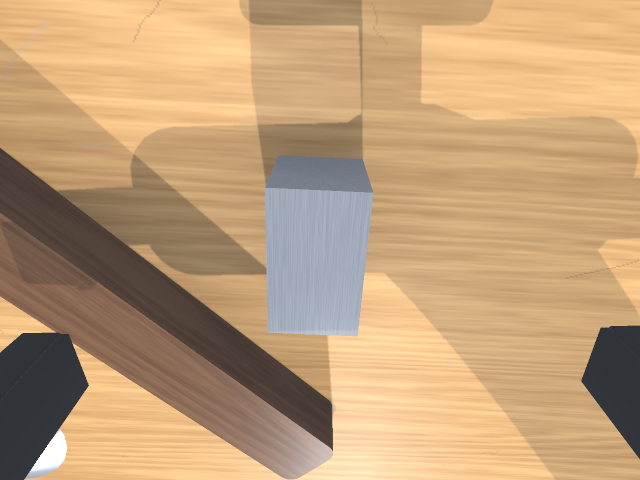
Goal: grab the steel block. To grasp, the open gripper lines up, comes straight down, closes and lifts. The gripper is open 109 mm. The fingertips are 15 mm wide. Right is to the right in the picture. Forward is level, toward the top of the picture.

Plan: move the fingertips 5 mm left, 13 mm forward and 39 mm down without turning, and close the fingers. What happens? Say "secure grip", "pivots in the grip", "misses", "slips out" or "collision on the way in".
secure grip
